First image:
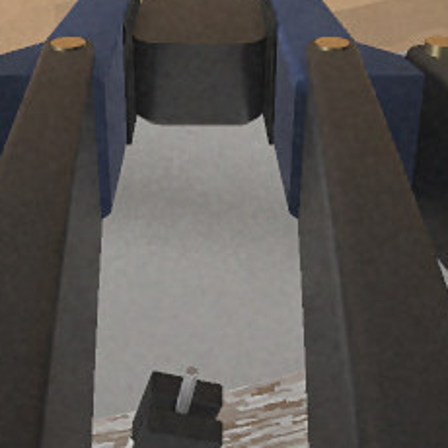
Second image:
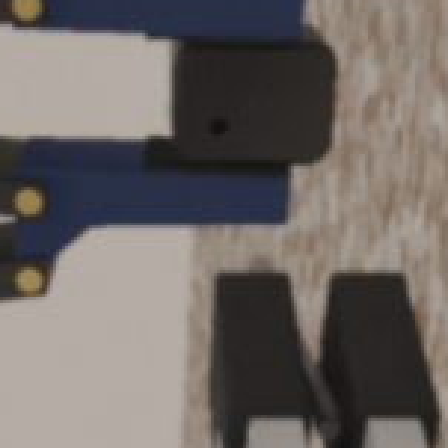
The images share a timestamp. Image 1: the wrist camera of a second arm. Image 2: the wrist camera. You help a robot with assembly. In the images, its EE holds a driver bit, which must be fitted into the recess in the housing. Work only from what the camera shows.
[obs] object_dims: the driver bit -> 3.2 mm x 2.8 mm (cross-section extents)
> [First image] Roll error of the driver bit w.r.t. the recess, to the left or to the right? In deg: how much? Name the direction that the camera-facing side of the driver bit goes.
Can't tell exactly from this view: probably between 29 deg left and 9 deg right. I'd look again from closer, or from another side.
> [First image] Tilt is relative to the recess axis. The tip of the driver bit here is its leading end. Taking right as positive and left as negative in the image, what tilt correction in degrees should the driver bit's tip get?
-9°
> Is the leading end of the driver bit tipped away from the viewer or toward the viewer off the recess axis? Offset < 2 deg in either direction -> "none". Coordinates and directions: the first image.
Toward
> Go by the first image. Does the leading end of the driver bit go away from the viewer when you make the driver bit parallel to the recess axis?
Yes
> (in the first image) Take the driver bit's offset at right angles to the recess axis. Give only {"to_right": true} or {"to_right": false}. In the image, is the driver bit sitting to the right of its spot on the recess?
{"to_right": true}
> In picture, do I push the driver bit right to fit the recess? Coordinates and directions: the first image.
No
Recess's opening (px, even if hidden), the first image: (179, 107)
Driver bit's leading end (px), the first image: (192, 371)
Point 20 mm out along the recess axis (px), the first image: (180, 198)
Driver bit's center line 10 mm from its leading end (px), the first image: (186, 393)
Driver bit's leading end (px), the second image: (258, 265)
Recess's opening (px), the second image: (219, 127)
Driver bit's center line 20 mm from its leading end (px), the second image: (297, 354)
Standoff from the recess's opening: 69.6 mm
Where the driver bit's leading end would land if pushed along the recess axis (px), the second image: (218, 116)
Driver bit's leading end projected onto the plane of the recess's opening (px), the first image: (189, 108)
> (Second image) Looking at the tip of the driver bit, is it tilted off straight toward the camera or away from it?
Toward
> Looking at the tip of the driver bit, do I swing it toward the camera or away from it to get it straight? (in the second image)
Away
